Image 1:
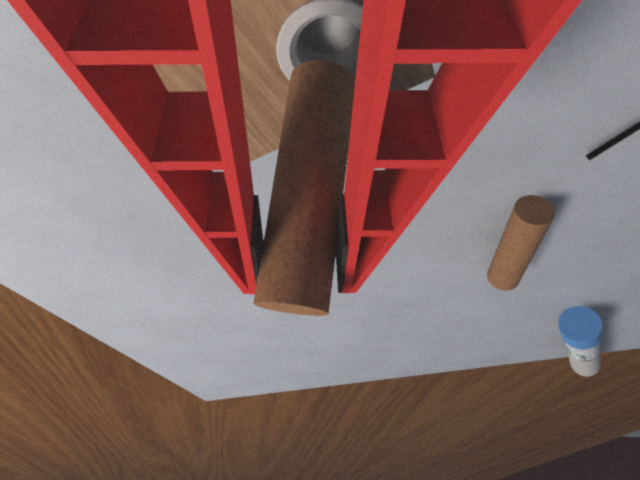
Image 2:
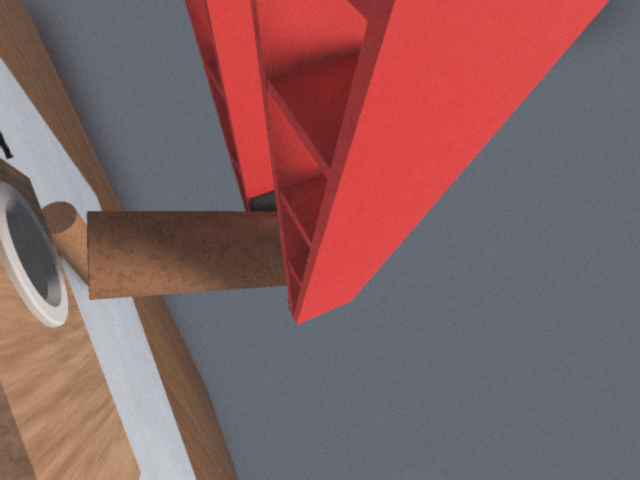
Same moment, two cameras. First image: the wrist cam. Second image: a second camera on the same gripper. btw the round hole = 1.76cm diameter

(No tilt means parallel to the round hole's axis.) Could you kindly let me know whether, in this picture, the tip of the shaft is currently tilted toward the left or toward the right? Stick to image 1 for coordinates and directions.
The tip is tilted toward the right.
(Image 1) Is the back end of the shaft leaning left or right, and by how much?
Left, 10°
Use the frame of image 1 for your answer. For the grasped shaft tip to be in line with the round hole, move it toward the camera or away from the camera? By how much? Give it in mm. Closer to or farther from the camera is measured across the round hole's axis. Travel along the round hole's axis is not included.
toward, 3.0 mm
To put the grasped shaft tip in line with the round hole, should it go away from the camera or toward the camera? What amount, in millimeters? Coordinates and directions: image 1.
toward, 3.0 mm
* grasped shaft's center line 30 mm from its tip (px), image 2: [240, 250]
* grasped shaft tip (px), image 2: [88, 255]
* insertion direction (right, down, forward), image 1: [-0.01, -0.82, 0.58]
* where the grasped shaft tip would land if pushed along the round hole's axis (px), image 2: [45, 270]
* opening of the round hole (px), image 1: [330, 52]
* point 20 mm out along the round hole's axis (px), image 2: [144, 216]
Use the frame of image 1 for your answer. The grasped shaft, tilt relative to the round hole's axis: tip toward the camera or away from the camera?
toward
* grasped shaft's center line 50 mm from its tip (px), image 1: [296, 272]
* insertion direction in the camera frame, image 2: [-0.90, 0.35, -0.25]
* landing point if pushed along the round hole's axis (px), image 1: [322, 63]
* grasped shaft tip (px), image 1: [323, 81]
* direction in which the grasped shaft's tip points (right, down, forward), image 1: [0.13, -0.95, 0.27]
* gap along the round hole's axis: 7.8 mm
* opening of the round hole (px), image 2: [35, 253]
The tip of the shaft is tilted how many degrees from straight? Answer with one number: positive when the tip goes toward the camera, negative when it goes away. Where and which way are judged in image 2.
+10°
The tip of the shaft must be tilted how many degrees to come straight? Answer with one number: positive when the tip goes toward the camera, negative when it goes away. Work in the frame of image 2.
-10°
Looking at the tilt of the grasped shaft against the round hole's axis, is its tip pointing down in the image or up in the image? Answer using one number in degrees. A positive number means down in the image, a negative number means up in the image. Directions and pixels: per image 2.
-19
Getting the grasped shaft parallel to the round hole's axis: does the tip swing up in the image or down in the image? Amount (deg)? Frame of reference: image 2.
down, 19 deg
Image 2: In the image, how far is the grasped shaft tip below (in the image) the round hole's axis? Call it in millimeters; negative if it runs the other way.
3.5
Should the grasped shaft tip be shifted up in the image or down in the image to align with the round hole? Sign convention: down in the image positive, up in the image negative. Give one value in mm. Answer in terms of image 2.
-3.5
